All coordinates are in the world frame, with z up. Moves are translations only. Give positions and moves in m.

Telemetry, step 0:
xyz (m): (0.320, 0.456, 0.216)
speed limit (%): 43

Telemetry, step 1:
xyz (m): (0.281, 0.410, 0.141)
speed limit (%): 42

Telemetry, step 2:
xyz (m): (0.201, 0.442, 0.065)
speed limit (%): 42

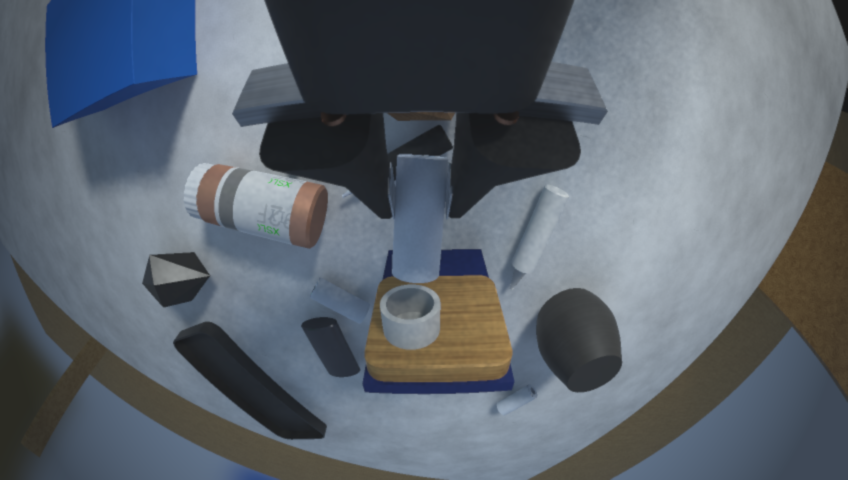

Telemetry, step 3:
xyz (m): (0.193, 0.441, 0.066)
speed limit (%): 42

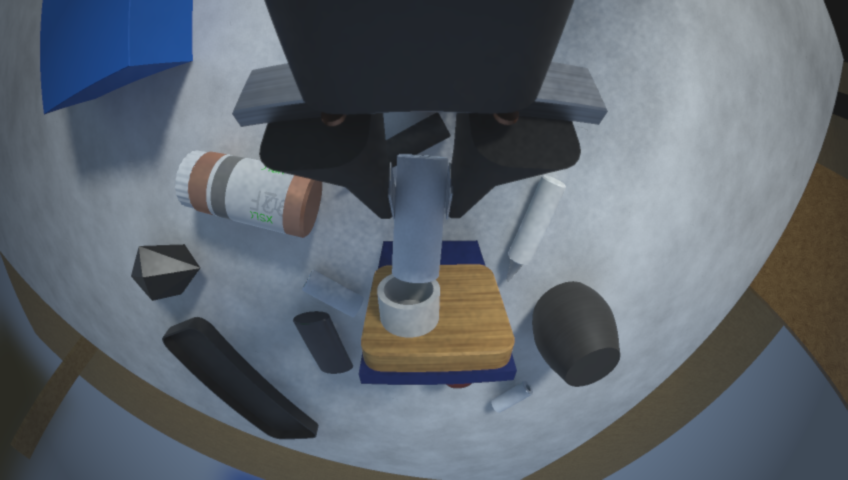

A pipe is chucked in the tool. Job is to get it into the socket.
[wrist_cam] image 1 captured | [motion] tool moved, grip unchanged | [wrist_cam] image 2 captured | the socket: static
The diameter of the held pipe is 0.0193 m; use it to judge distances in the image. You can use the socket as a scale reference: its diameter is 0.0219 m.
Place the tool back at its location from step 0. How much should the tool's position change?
(0.127, 0.015, 0.150)
